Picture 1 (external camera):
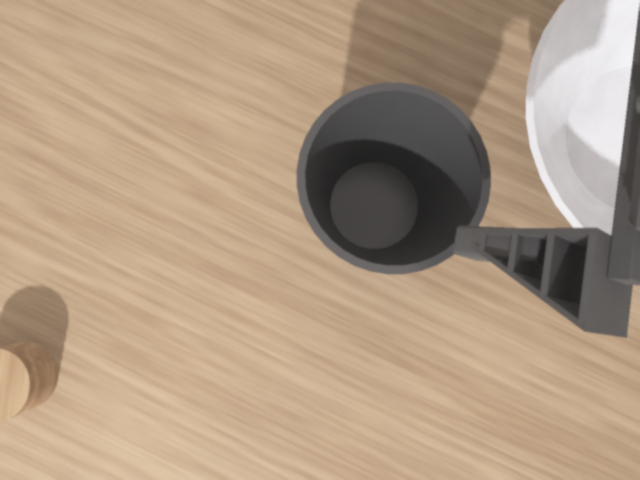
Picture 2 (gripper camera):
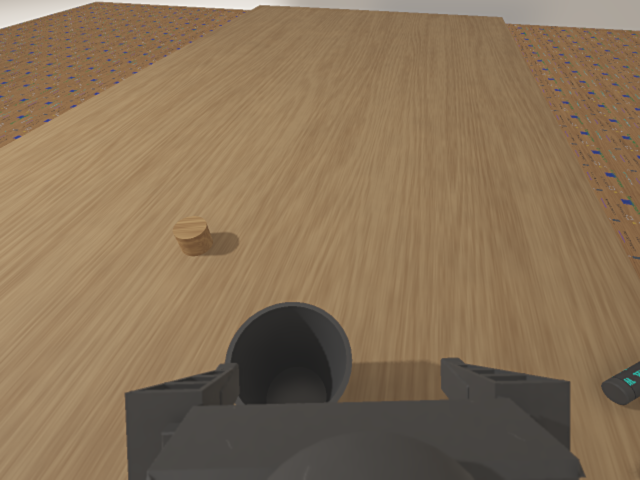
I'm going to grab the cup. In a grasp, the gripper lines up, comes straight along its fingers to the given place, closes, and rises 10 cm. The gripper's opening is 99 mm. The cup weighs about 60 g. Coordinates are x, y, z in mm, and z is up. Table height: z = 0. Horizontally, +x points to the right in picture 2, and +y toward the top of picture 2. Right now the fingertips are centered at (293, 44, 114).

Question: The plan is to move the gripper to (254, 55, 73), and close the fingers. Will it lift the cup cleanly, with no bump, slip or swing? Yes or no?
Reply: Yes

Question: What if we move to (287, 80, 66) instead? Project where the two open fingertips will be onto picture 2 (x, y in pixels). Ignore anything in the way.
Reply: (253, 350) and (399, 346)

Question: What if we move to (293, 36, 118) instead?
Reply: (234, 393) and (447, 388)

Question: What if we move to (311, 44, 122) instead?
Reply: (272, 371) and (481, 366)

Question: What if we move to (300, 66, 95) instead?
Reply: (262, 351) and (432, 347)
